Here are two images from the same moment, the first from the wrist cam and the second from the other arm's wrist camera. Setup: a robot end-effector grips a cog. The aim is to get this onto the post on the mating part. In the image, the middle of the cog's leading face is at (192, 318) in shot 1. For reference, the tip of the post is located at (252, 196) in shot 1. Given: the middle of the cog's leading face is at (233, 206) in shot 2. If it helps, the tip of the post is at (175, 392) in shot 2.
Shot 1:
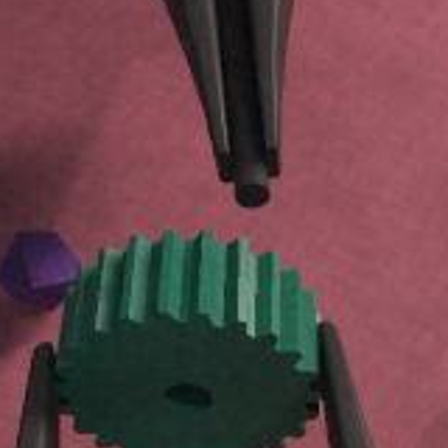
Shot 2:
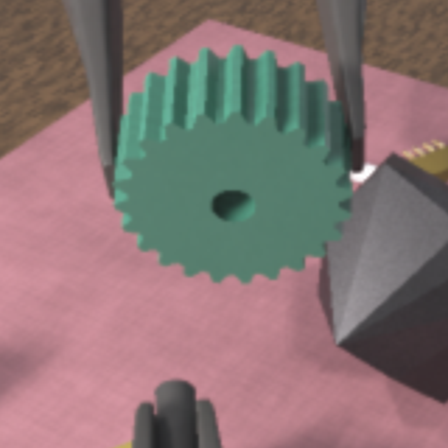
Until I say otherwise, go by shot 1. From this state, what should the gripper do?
Swing the cog's tail end 6° to the right and 2° away from the viewer, pivoting on its leading end. Shift the cog 10.0 mm to the right and 6.3 mm away from the viewer. Then guide it straight on.
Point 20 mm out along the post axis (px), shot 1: (264, 298)
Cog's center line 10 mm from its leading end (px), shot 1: (189, 379)
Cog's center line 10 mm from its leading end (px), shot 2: (234, 156)
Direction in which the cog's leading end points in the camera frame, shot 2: [-0.01, 0.85, -0.52]
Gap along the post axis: 27.3 mm
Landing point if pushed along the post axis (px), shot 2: (247, 355)
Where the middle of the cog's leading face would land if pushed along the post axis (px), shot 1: (183, 172)
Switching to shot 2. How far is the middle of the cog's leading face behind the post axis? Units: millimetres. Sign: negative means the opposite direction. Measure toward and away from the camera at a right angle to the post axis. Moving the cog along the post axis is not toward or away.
-6.6
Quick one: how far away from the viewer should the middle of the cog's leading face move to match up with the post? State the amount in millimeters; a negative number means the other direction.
+6.6
